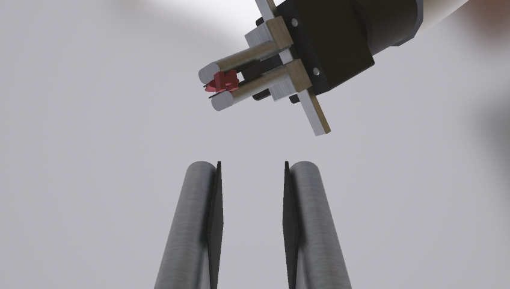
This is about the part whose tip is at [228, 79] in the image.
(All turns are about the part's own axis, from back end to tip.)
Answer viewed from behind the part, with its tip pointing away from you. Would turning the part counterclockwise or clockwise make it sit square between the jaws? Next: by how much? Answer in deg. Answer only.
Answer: Clockwise, 18°
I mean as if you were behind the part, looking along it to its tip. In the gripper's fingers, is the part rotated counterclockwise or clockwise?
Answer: Counterclockwise
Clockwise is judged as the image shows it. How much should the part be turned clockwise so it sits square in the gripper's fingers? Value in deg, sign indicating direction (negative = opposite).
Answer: -18
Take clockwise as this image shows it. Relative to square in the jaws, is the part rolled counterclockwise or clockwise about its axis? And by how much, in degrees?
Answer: Clockwise, 18°
